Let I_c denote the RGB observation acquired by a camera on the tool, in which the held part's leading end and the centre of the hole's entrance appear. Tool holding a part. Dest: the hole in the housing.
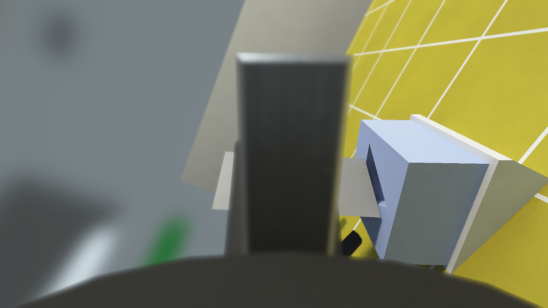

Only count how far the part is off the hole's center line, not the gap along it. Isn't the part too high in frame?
No
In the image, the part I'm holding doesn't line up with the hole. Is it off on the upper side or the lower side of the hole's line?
lower
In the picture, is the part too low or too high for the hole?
It's too low in the picture.
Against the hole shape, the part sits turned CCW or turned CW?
CCW
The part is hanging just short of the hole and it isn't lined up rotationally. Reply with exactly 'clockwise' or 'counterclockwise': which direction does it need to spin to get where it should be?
clockwise
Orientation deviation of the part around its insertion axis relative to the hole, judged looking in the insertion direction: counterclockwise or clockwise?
counterclockwise
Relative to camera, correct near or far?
Near
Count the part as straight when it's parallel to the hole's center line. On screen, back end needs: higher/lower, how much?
Lower, 2°
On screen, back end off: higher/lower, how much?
Higher, 2°
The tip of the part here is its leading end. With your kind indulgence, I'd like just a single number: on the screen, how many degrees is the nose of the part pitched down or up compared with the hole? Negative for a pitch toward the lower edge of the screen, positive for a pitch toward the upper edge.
-2°
